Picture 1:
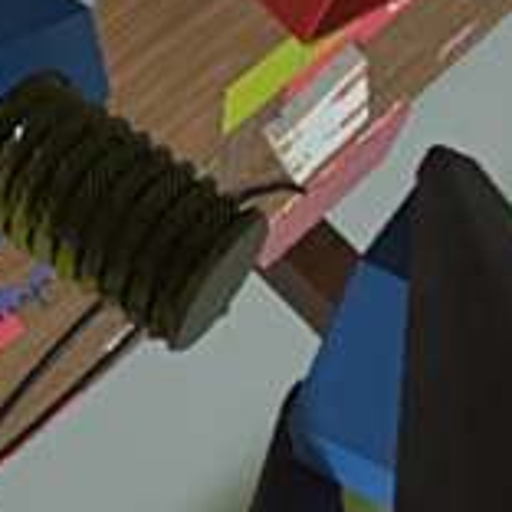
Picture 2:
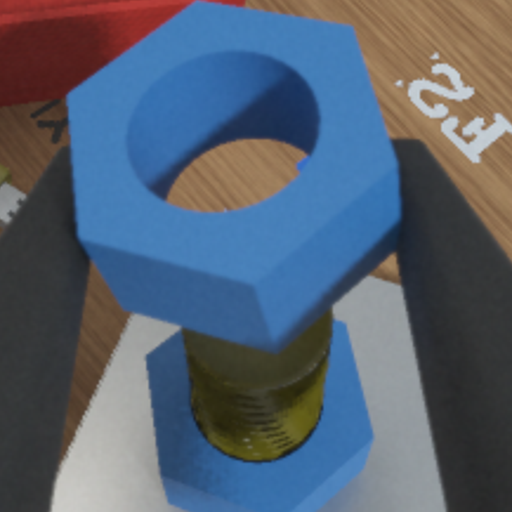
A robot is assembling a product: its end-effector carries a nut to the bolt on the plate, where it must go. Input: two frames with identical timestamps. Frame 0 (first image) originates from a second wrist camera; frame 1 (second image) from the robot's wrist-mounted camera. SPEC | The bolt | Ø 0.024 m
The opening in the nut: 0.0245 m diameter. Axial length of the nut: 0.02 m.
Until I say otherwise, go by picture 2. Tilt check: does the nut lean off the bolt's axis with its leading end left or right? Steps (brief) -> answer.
Leading end at [247, 210]
20 mm back along its center line: [222, 128]
If it were straight, that would be at [246, 129]
The difference has a component of 24.3 px left
At about 8.06 px/mm, that's 24.3 / 8.06 = 3.0 mm
Its back end leans asin(3.0 / 20) = 9° that way, so its leading end points right
Answer: right

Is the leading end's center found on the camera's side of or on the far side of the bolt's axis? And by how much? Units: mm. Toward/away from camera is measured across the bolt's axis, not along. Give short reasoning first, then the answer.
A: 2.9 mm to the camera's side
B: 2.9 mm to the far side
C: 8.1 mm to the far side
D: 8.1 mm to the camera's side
Picture 2: leading end at [247, 210], bolt at [257, 313]
Picture 1: leading end at [353, 322], bolt at [224, 285]
Let g be the gap along the axis, d the offset away from picture 2's camera, and s the offset to the right in picture 2
s ≈ -1.4 mm
In picture 2 it looks 14.4 mm out along the axis: 0.41 g + 0.91 d + 0.01 s = 14.4
In picture 1 it looks 18.1 mm out along the axis: 0.98 g + 0.17 d + 0.11 s = 18.1
Solving: g = 17.2 mm, d = 8.1 mm
Answer: C

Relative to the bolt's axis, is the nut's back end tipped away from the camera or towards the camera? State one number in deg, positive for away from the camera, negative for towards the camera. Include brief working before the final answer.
Leading end at [247, 210]
20 mm back along its center line: [222, 128]
If it were straight, that would be at [246, 129]
The difference has a component of 1.2 px away from the camera
At about 6.61 px/mm, that's 1.2 / 6.61 = 0.2 mm
Its back end leans asin(0.2 / 20) = 1° that way, so its leading end points towards the camera
Answer: 1

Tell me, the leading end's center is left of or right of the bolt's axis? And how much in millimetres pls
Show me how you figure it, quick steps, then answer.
Leading end at [247, 210], bolt at [257, 313]
Gap along the axis ≈ 17.3 mm
Pushed straight on, it lands at [248, 265]
Its miss has a component of 9.3 px left
Scale that way ≈ 6.51 px/mm
Offset = 9.3 / 6.51 = 1.4 mm
Answer: left, 1.4 mm
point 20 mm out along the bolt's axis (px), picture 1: [345, 365]
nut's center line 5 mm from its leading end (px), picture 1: [384, 337]
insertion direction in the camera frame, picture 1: [-0.83, -0.55, 0.09]
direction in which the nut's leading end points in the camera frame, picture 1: [-0.89, -0.42, 0.15]
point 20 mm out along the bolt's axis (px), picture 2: [258, 252]
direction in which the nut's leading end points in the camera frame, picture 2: [0.17, 0.56, 0.81]
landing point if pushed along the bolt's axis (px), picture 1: [254, 257]

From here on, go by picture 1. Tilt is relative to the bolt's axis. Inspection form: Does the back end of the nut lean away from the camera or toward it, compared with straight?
The back end leans 4° toward the camera.

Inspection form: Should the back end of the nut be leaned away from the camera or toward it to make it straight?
The back end should be leaned 4° away from the camera.
